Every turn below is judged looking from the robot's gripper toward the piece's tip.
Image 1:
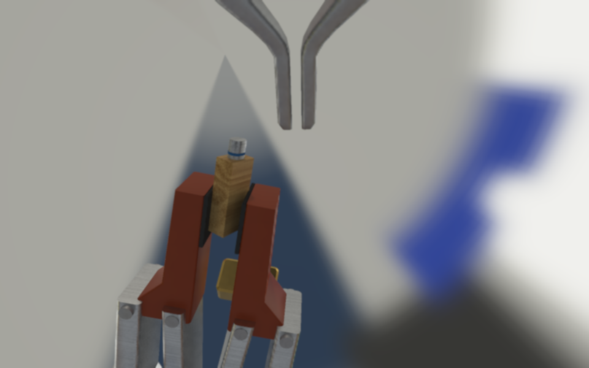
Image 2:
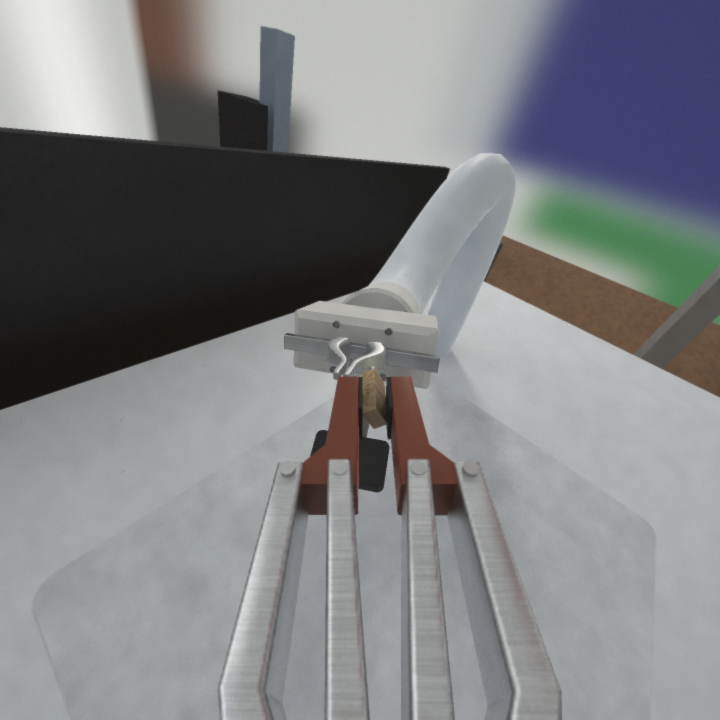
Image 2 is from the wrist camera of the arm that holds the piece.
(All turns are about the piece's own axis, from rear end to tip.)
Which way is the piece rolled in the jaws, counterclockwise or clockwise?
Counterclockwise
